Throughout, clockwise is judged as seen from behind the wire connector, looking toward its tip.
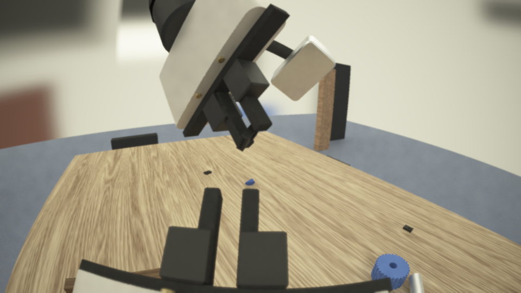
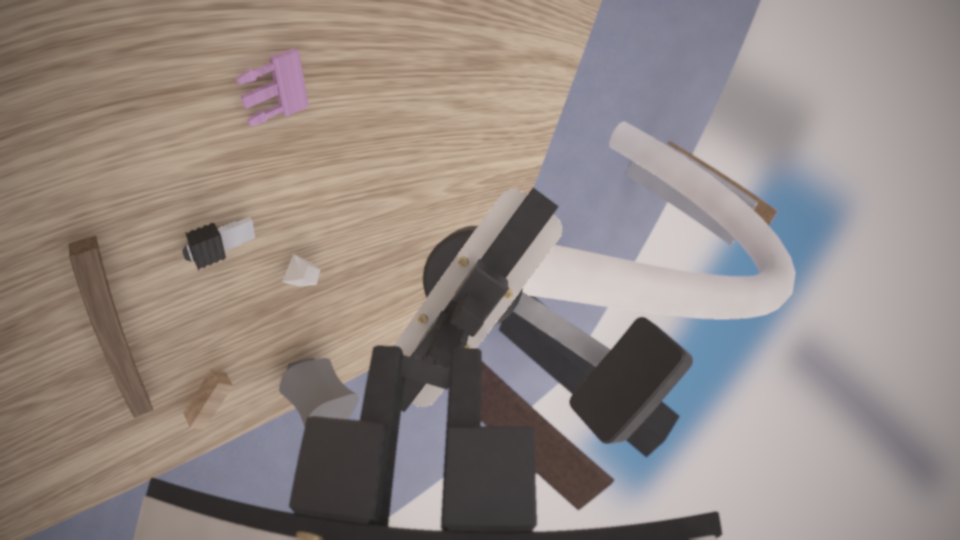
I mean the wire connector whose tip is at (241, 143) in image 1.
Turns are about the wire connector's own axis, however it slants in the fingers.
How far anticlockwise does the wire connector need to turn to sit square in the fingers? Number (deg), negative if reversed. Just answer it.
15
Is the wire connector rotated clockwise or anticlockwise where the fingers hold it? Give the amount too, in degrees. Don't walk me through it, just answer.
15° clockwise
